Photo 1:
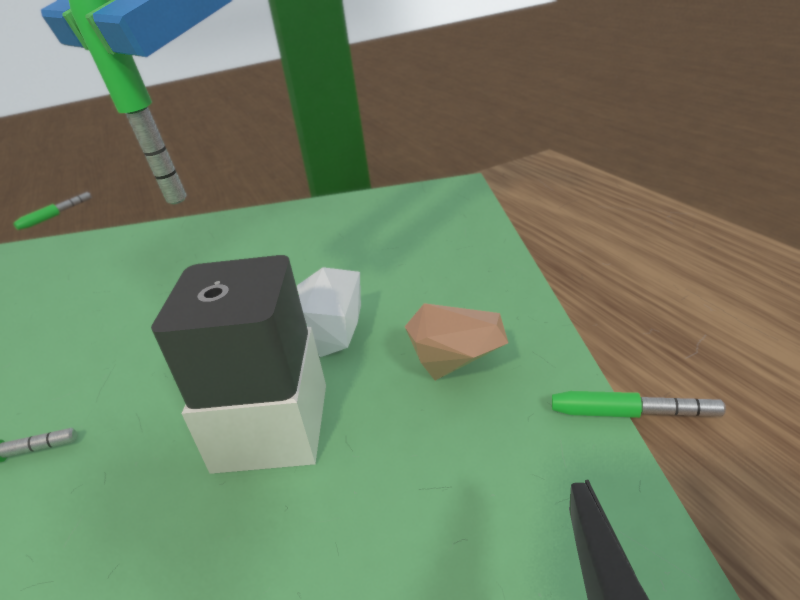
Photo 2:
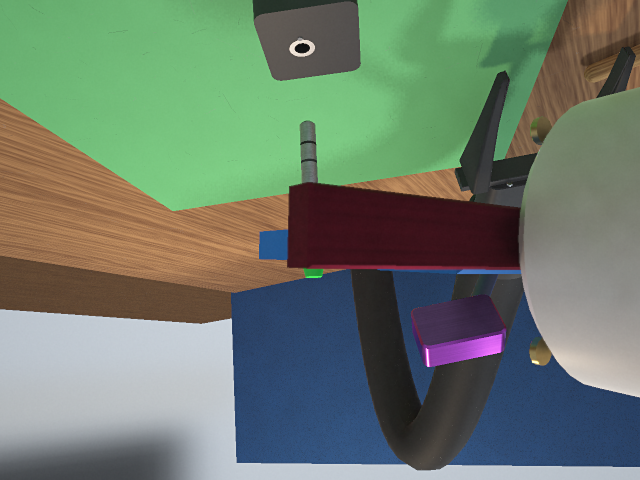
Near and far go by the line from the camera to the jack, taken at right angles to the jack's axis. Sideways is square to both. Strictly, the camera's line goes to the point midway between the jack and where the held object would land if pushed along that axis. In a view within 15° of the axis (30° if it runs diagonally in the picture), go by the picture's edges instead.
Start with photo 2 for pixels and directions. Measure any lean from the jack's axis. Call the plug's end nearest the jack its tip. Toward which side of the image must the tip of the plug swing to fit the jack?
Left

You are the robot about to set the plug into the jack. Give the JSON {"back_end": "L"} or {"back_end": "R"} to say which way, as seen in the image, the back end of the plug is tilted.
{"back_end": "L"}

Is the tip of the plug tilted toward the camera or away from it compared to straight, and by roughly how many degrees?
Toward the camera, 4°

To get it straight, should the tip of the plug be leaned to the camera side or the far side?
Lean it 4° to the far side.
